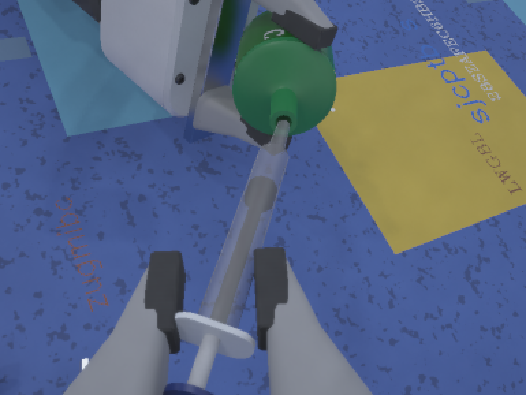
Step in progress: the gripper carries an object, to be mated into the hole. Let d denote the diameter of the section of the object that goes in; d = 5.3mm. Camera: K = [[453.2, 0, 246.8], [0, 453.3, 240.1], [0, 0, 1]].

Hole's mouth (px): (283, 122)
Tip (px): (283, 125)
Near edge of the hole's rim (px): (283, 115)
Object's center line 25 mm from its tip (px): (268, 170)
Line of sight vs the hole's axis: 33°
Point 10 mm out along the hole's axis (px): (283, 138)
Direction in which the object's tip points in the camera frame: [0.24, -0.72, 0.65]
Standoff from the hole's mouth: 7 mm
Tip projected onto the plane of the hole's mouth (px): (284, 113)
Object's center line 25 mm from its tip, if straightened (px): (283, 171)
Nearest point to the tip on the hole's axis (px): (283, 134)

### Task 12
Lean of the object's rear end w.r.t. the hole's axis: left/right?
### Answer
Left

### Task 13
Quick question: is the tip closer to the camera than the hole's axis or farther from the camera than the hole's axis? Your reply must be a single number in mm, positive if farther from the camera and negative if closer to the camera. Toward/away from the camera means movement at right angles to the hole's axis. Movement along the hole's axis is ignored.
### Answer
-4

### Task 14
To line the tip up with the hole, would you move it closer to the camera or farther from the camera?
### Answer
Farther
